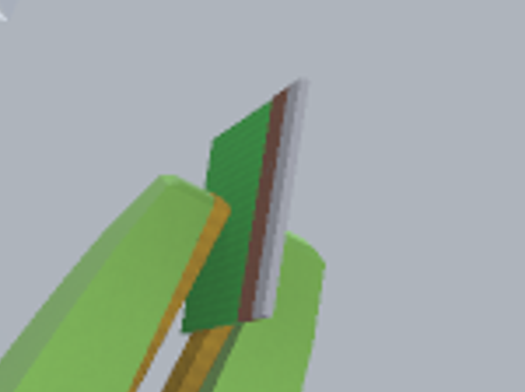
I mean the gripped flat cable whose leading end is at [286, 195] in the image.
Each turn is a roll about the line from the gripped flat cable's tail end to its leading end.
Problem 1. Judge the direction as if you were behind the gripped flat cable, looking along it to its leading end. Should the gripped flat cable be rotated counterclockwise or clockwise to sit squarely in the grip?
Counterclockwise
